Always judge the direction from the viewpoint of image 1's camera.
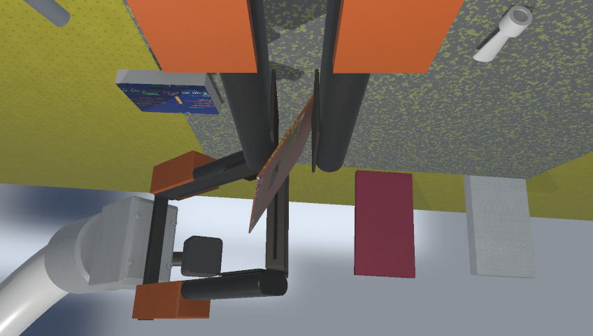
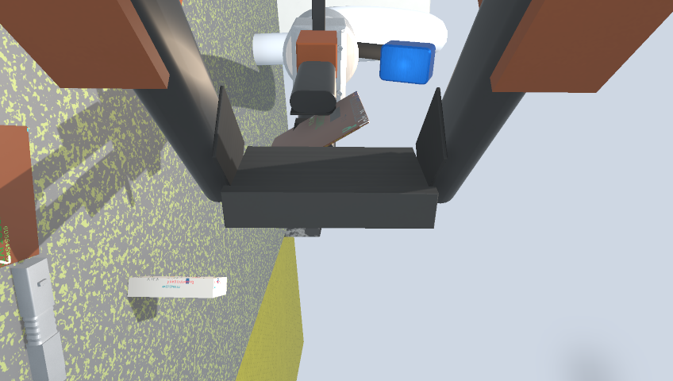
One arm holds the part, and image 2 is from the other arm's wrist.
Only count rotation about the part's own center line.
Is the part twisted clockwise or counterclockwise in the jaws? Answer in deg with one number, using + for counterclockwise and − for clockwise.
-30

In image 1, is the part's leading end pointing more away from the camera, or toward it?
Away

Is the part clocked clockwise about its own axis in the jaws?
Yes
